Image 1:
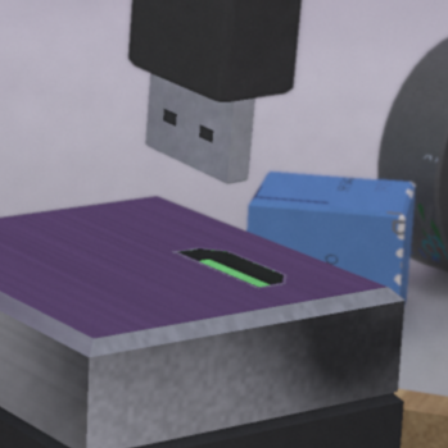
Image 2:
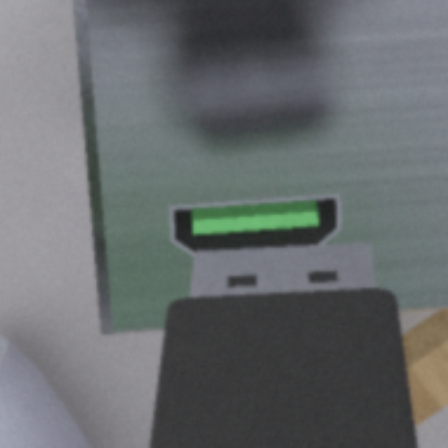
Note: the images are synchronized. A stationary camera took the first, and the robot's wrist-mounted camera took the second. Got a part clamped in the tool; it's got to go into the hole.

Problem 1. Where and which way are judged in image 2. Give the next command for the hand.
Swing the part's tail end 4° right, pivoting on its tip. Move the part 1.9 mm left and 3.6 mm away from the camera. Then slide it straight in.
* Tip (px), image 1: (202, 162)
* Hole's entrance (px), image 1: (235, 266)
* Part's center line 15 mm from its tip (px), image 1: (213, 20)
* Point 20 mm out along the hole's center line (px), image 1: (245, 79)
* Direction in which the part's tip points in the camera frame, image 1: [-0.06, 0.93, 0.37]
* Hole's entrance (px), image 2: (256, 228)
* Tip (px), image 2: (284, 270)
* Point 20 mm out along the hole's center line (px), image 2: (273, 390)
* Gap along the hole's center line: 11.3 mm
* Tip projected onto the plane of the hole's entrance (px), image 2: (273, 189)
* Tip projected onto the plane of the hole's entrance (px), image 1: (197, 266)
